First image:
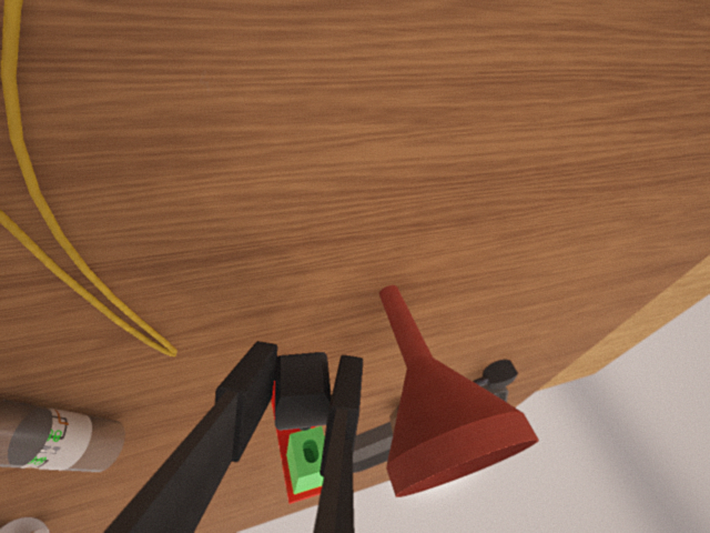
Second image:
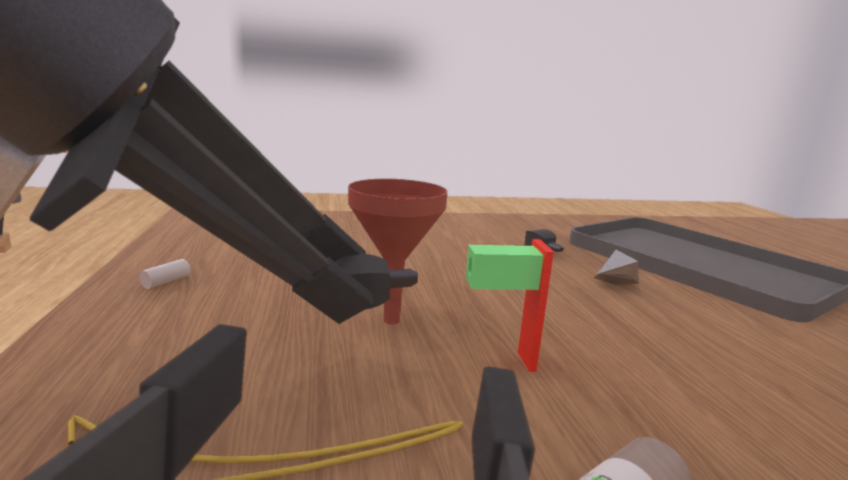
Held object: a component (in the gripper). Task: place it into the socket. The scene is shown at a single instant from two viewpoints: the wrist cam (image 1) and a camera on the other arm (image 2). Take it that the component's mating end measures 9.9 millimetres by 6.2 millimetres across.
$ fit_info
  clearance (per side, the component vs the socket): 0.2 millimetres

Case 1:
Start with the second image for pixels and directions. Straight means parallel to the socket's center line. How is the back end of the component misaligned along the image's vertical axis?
Tilted down
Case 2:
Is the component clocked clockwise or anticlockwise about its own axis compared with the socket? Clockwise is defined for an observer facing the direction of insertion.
clockwise
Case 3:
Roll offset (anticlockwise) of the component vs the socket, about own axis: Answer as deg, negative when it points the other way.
-10
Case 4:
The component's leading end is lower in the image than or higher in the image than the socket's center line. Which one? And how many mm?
lower, 6.0 mm
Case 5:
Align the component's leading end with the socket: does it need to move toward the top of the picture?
yes
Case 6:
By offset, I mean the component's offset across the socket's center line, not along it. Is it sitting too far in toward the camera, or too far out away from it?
Too far in toward the camera
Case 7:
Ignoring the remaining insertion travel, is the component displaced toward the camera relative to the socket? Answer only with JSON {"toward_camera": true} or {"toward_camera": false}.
{"toward_camera": true}
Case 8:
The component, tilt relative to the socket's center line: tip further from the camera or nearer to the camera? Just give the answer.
further
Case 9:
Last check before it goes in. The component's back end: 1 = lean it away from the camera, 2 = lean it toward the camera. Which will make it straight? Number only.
1
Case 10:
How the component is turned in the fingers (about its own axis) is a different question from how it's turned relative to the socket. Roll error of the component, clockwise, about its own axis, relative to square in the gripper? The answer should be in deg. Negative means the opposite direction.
-15
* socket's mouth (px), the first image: x=310, y=450
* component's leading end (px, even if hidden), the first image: x=305, y=421
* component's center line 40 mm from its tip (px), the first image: x=301, y=376
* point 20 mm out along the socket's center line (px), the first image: x=315, y=437
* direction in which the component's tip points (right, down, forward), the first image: [-0.07, 0.67, 0.74]
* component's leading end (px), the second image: x=417, y=277
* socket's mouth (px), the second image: x=470, y=266
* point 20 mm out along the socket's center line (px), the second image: x=432, y=265
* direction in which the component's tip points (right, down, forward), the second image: [0.98, -0.06, 0.21]
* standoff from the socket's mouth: 27.8 mm
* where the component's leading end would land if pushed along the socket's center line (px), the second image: x=470, y=278
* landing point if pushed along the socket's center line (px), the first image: x=300, y=441
